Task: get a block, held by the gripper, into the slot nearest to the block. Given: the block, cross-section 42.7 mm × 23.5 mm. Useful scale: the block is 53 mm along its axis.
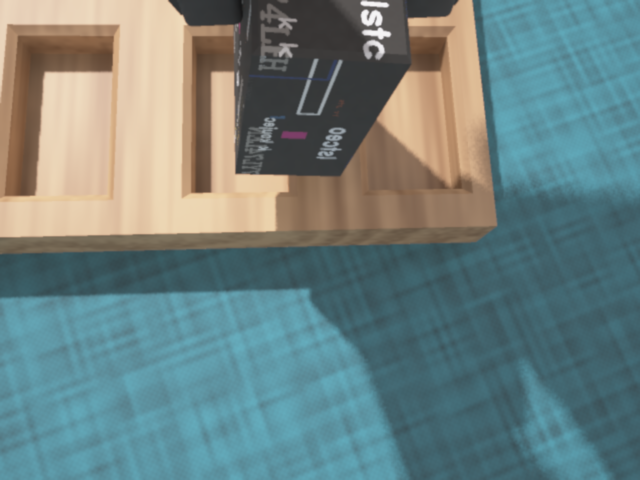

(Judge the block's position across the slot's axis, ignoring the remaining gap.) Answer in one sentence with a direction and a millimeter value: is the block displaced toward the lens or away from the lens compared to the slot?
It is displaced 2.9 mm toward the lens.
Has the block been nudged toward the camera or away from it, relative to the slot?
Toward it
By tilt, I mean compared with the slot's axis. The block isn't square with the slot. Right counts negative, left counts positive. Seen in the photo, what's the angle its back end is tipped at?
-6°
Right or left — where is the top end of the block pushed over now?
It is pushed over to the right.
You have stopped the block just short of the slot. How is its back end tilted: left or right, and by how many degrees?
Right, 6°
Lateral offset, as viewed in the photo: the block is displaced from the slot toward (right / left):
Right
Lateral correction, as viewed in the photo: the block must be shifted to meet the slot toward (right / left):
Left
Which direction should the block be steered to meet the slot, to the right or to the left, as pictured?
It should be steered to the left.
